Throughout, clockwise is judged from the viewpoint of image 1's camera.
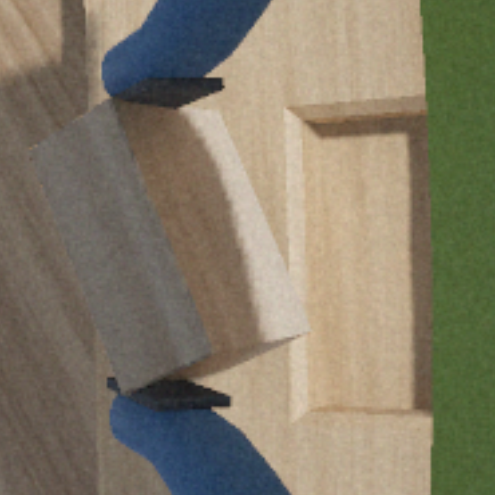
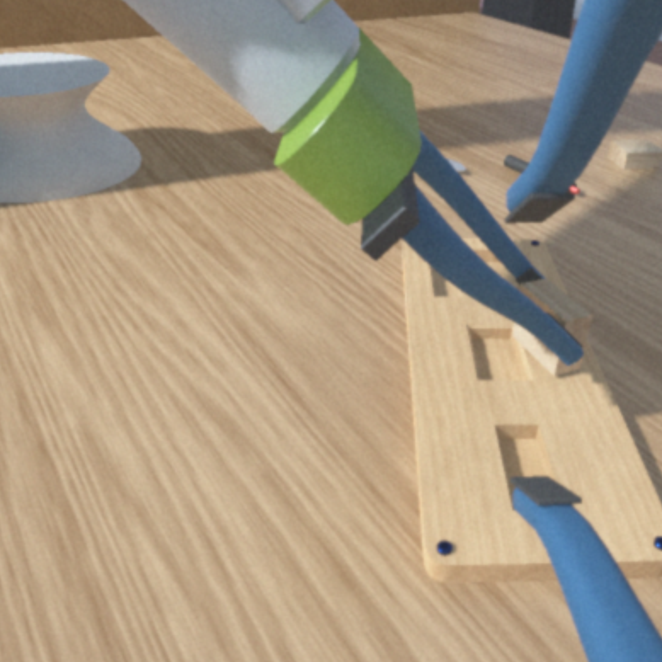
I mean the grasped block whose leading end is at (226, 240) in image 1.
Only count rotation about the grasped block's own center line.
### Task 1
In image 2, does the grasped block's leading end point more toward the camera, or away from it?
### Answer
away
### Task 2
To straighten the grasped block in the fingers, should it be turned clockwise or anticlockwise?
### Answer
clockwise
